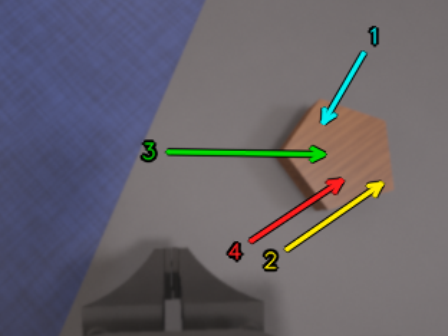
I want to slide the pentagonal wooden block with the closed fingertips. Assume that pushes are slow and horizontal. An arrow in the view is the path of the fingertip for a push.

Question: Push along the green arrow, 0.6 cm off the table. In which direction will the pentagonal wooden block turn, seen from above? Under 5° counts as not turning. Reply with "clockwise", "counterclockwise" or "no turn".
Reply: no turn
